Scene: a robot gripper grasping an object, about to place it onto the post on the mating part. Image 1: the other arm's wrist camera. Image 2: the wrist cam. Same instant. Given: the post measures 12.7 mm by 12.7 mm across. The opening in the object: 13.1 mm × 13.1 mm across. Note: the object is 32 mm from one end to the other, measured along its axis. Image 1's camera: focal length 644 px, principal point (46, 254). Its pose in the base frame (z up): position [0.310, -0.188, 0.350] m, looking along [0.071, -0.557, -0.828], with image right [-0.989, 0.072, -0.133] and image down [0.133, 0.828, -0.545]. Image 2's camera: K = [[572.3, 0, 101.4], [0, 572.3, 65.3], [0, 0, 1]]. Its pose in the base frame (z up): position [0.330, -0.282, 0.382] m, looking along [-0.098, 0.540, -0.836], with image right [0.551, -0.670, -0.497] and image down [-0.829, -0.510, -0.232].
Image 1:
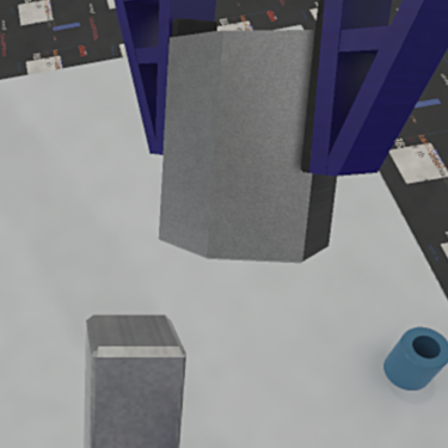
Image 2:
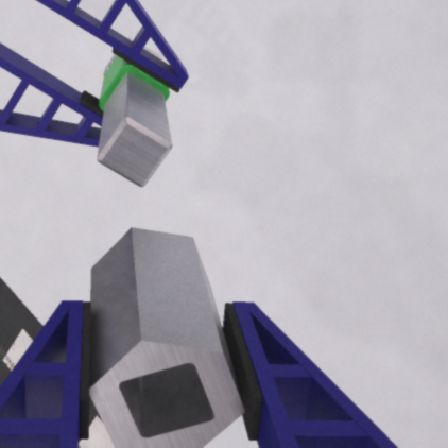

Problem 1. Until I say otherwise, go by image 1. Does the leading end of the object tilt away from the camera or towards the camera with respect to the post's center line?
Towards

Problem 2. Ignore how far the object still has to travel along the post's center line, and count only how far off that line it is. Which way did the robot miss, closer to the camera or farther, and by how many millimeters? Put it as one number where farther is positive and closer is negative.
+20.8 mm

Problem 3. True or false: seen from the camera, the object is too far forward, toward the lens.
False

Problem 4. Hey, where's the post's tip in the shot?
(133, 329)

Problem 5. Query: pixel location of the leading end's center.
(242, 244)

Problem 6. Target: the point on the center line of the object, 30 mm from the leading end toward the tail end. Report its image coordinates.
(259, 49)

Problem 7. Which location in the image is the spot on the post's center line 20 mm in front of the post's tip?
(140, 189)

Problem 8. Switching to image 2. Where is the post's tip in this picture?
(134, 154)

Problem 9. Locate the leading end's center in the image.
(151, 276)

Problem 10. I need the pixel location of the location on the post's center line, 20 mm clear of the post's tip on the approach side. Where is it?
(134, 198)

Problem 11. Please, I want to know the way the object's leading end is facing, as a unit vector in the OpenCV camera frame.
[0.00, -0.30, 0.95]

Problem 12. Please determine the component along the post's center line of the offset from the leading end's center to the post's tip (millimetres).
7.4 mm

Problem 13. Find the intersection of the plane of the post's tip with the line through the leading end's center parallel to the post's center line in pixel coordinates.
(150, 256)

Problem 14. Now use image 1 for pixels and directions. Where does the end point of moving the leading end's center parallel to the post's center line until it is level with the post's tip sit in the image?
(237, 287)

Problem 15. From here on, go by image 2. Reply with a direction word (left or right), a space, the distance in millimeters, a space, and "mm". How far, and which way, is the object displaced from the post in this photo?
right 2.8 mm

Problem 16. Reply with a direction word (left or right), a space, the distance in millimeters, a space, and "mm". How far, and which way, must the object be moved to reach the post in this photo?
left 2.8 mm
